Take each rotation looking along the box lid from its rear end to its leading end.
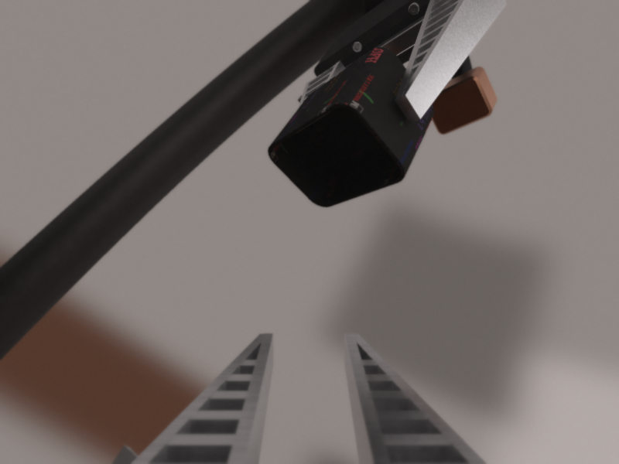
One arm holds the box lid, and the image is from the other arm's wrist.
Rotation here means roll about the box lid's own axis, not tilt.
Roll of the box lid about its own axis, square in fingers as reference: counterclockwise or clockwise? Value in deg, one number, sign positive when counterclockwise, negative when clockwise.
-4

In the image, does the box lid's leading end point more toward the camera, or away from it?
toward

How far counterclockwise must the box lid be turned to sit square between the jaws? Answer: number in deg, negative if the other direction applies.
4
